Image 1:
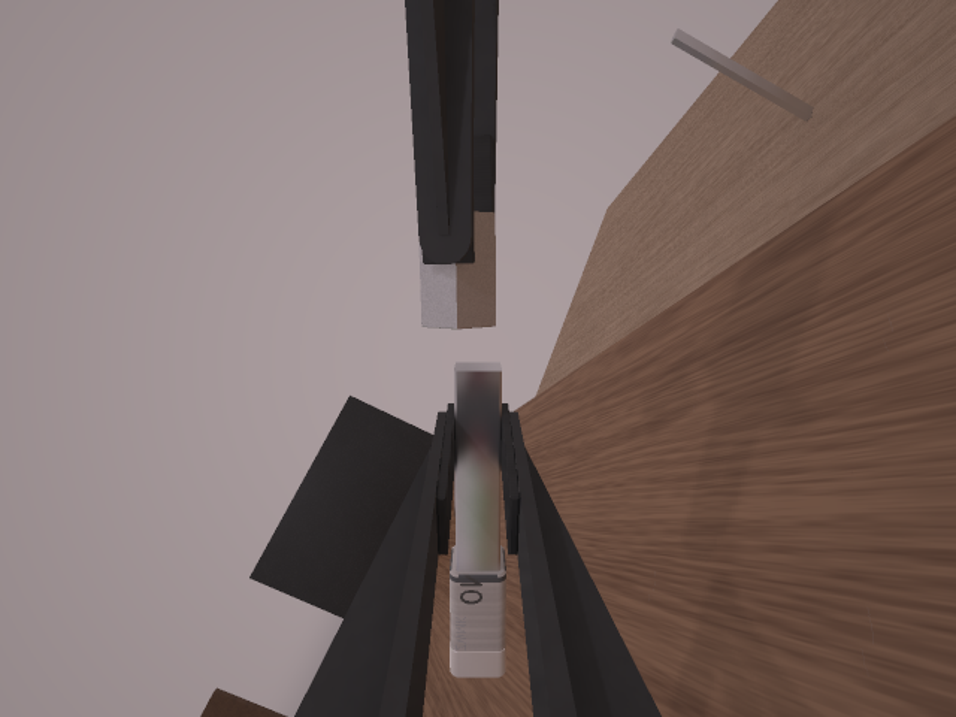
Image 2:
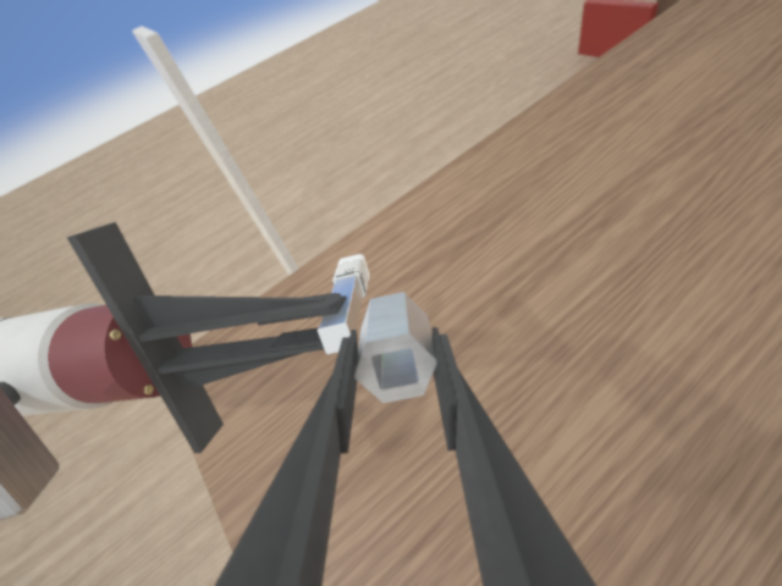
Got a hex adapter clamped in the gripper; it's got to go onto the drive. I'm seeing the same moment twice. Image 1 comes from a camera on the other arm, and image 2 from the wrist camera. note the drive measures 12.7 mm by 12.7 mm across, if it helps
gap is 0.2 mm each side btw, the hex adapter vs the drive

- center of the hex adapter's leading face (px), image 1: [460, 324]
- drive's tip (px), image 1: [477, 366]
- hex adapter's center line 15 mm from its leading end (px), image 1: [459, 277]
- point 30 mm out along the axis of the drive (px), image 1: [477, 254]
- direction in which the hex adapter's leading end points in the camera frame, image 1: [0.01, 0.98, 0.18]
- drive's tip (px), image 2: [336, 338]
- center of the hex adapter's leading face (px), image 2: [394, 321]
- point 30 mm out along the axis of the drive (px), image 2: [325, 380]
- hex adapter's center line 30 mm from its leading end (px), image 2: [395, 362]
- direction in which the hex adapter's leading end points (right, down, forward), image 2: [-0.01, -0.37, 0.93]
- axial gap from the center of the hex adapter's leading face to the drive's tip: 8.3 mm
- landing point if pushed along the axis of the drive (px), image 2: [393, 312]
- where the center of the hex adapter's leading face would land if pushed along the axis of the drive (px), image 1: [460, 349]

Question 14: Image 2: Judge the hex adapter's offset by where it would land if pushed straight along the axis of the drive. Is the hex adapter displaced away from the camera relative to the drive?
No

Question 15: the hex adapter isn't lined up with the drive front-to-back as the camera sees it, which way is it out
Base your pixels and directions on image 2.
forward, toward the camera

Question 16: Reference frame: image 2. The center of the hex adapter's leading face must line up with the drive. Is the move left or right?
left

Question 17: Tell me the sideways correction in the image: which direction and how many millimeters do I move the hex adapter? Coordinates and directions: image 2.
Left, 22.6 mm

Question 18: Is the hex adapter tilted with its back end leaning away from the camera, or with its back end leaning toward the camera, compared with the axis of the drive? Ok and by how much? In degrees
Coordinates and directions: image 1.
away, 1°

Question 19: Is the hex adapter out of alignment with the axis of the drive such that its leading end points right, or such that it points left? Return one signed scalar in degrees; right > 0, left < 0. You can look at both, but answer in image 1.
1
